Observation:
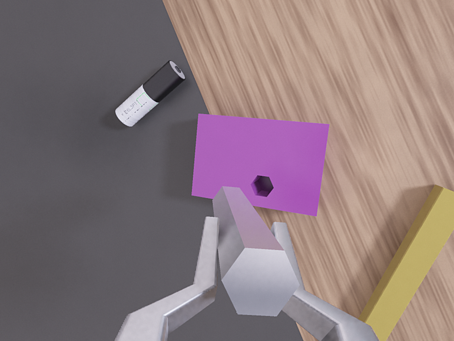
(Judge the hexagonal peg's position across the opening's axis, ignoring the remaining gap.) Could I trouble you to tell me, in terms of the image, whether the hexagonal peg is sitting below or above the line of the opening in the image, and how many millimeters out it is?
Above, 2.6 mm
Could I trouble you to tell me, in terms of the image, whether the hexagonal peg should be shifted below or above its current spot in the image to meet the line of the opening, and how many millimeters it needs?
Below, 2.6 mm
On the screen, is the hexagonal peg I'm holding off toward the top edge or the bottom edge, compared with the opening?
top
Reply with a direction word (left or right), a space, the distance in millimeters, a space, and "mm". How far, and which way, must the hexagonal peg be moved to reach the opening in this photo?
right 2.2 mm
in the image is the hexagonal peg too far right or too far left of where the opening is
too far left
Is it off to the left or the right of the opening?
left
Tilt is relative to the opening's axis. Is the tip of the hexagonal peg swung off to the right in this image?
No.
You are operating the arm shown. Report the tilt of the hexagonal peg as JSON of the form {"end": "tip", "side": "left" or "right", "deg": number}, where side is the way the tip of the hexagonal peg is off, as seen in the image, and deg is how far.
{"end": "tip", "side": "left", "deg": 22}
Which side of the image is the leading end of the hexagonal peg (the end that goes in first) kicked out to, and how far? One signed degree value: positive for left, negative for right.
22°
